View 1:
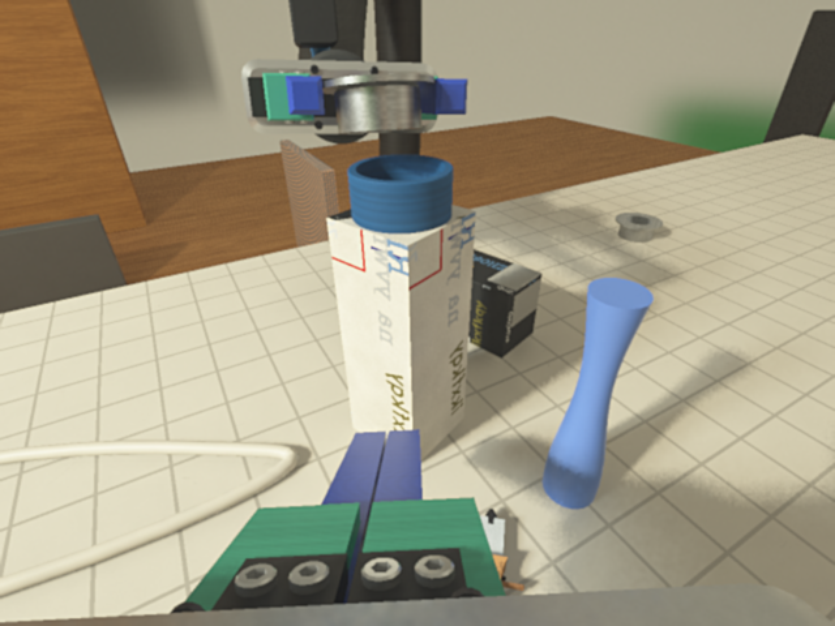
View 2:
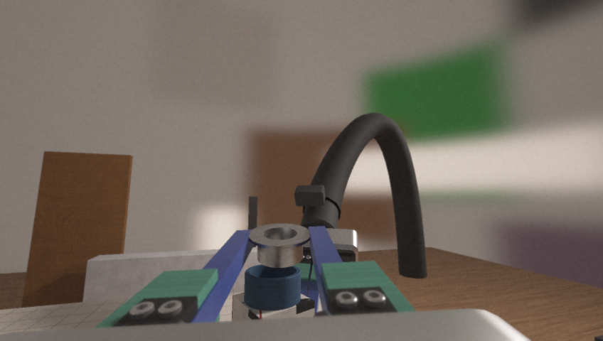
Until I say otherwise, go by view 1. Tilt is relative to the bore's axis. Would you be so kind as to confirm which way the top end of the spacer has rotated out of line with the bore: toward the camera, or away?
Away
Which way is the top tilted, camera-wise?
Away from the camera.
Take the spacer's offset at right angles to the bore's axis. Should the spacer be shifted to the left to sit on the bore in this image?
No
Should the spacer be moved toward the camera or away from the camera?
toward the camera
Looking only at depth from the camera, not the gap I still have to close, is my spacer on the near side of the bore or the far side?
It's on the far side.
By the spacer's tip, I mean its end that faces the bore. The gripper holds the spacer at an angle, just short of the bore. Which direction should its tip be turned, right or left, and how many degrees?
Left, 2 degrees
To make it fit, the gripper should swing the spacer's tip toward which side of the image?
Left
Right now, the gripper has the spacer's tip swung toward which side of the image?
Right
